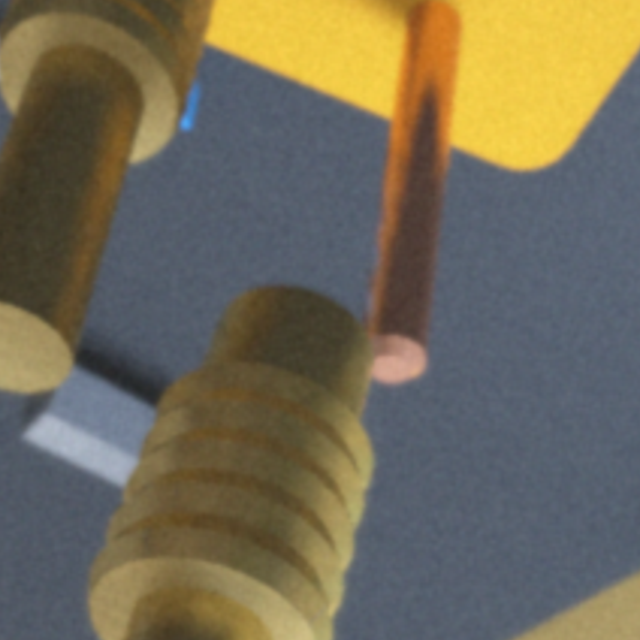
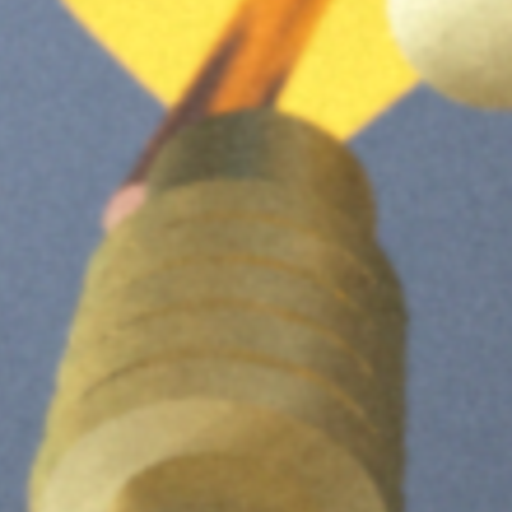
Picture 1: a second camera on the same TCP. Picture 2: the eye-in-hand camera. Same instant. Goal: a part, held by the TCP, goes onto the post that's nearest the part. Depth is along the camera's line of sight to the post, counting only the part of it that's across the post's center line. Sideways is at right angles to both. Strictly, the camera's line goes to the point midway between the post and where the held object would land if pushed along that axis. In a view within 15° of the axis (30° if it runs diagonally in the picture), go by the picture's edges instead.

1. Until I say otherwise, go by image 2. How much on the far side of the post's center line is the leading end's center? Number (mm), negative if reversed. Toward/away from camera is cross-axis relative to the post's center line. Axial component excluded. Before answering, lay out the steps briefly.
Image 2: leading end at [261, 209], post at [148, 239]
Image 1: leading end at [295, 349], post at [389, 369]
Let g be the gap along the axis, d the offset away from image 2's camera, and s the offset to the right in image 2
s ≈ 6.4 mm
In image 2 it looks -6.1 mm out along the axis: 0.57 g + 0.82 d - 0.03 s = -6.1
In image 1 it looks -0.8 mm out along the axis: 0.77 g - 0.01 d - 0.64 s = -0.8
Solving: g = 4.1 mm, d = -10.1 mm
=> -10.1
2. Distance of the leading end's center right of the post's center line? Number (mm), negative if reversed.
6.4
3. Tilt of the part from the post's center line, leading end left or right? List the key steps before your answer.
Leading end at [261, 209]
30 mm back along its center line: [227, 452]
If it were straight, that would be at [144, 446]
The difference has a component of 75.7 px right
At about 16.45 px/mm, that's 75.7 / 16.45 = 4.6 mm
Its rear end leans asin(4.6 / 30) = 9° that way, so its leading end points left
=> left
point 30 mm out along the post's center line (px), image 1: [360, 600]
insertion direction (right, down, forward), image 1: [0.10, -0.86, 0.50]
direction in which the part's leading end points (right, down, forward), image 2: [-0.05, -0.59, 0.81]
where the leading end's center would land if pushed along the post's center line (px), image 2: [275, 182]
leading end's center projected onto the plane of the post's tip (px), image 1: [300, 319]
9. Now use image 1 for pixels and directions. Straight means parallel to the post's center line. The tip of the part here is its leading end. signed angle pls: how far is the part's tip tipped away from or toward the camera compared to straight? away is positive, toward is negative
+9°
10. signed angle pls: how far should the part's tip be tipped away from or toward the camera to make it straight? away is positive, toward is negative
-9°
